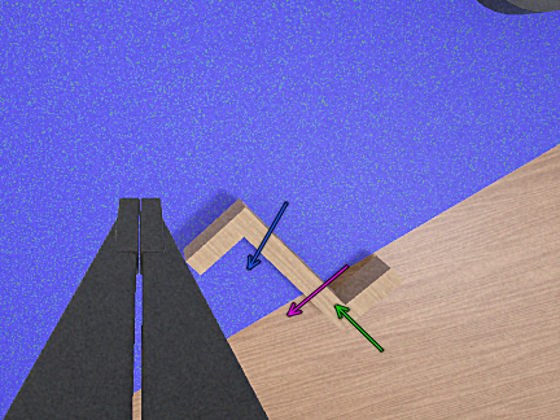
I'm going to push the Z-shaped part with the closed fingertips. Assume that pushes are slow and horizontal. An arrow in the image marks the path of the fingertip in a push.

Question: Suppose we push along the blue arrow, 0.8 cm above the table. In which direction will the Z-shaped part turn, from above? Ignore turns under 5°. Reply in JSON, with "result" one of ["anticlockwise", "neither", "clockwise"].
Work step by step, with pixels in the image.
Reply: The push goes from (286, 203) to (249, 267).
In the image, it goes mostly down.
The center of mass is at (291, 265).
The push's line passes left of the center of mass.
Pushing down, left of the center of mass, turns it counterclockwise.
Answer: {"result": "anticlockwise"}
